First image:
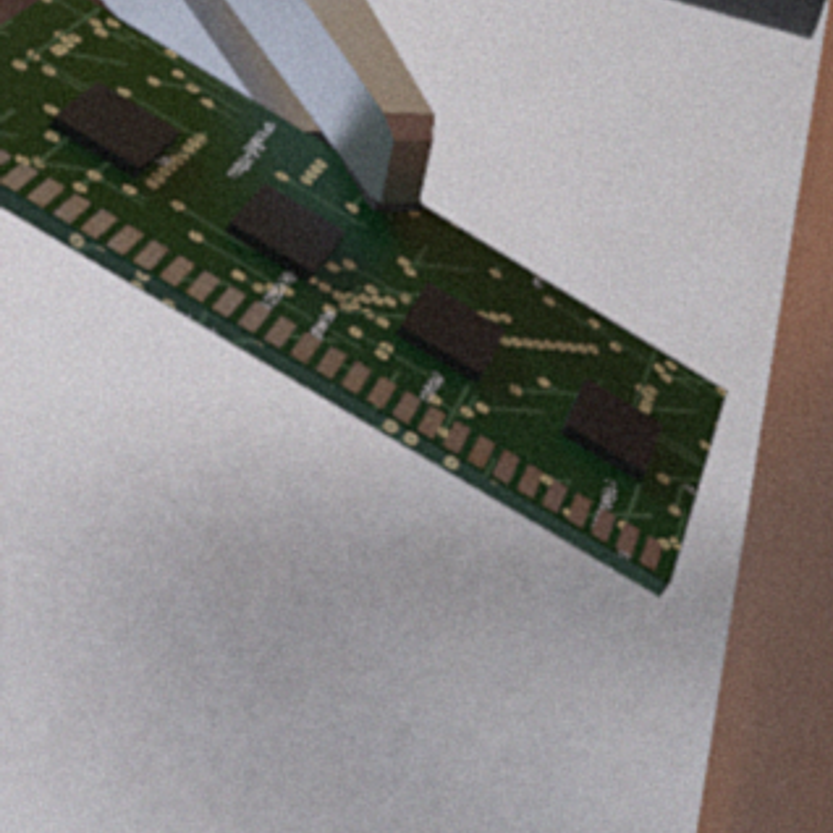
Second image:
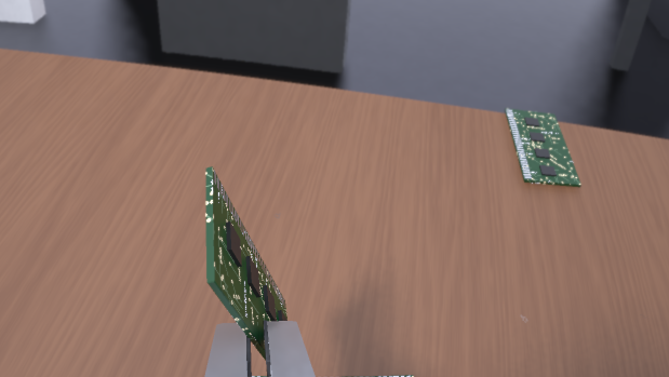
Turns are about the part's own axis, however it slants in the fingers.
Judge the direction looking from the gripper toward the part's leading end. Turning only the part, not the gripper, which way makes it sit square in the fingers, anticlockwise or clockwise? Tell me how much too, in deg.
clockwise, 16 degrees
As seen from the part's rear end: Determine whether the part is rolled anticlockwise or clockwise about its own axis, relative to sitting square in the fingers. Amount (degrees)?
anticlockwise, 16 degrees
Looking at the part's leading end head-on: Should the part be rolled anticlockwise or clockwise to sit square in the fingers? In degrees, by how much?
anticlockwise, 16 degrees
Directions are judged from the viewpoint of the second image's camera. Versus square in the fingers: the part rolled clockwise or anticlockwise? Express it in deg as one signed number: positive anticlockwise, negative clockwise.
+16
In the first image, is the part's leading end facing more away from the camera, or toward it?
toward
